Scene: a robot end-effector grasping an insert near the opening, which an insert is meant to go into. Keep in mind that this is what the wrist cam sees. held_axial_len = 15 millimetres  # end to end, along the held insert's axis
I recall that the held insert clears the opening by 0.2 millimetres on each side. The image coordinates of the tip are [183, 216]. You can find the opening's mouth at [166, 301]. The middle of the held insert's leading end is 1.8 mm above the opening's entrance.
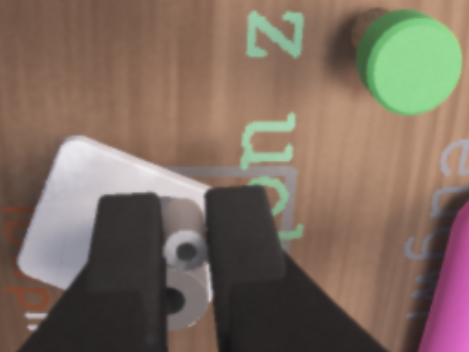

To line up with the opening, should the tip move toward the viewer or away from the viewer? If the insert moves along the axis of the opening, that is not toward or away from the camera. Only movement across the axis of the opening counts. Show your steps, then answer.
Tip at [183, 216], opening at [166, 301]
Gap along the axis ≈ 1.8 mm
Pushed straight in, it lands at [182, 210]
Its miss has a component of 90.2 px toward the viewer
Scale that way ≈ 4.38 px/mm
Offset = 90.2 / 4.38 = 20.6 mm
Answer: Away

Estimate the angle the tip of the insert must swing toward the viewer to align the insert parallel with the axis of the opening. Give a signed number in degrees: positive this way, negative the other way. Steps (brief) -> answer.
Tip at [183, 216]
10 mm back along its center line: [185, 239]
If it were straight, that would be at [184, 250]
The difference has a component of 10.1 px toward the viewer
At about 5.18 px/mm, that's 10.1 / 5.18 = 1.9 mm
Its back end leans asin(1.9 / 10) = 11° that way, so its tip points away from the viewer
Answer: 11

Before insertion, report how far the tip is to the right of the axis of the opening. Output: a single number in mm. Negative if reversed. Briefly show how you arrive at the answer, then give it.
Tip at [183, 216], opening at [166, 301]
Gap along the axis ≈ 1.8 mm
Pushed straight in, it lands at [182, 210]
Its miss has a component of 18.3 px to the right
Scale that way ≈ 5.47 px/mm
Offset = 18.3 / 5.47 = 3.3 mm
Answer: 3.3

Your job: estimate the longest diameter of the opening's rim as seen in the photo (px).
37 px

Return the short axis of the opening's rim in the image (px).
28 px

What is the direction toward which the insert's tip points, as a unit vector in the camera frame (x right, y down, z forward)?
[-0.14, -0.19, 0.97]

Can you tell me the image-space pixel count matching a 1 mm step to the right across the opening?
5.2

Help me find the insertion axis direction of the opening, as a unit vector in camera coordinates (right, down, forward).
[-0.12, -0.38, 0.92]
